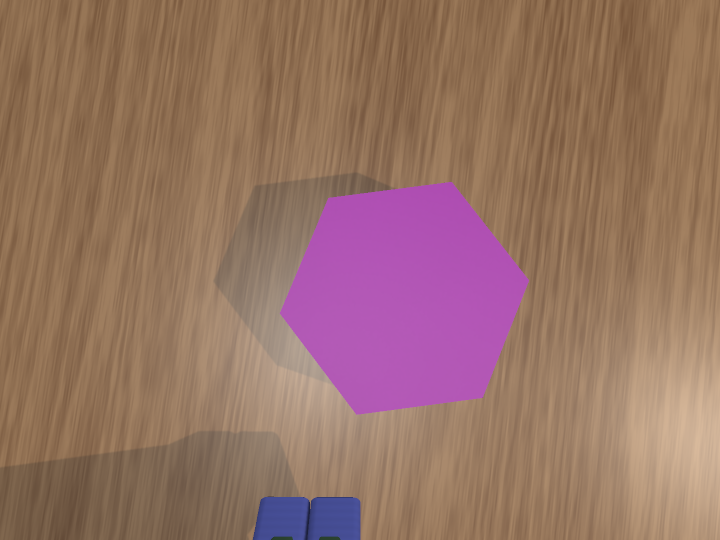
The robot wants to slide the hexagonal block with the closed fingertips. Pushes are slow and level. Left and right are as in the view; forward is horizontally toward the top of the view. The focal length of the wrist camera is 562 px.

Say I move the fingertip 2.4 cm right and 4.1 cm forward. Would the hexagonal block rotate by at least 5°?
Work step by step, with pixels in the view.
The push goes from [311, 525] to [418, 338].
In the view, it goes mostly up.
The center of mass is at [399, 297].
The push's line passes right of the center of mass.
Pushing up, right of the center of mass, turns it counterclockwise.
Answer: Yes
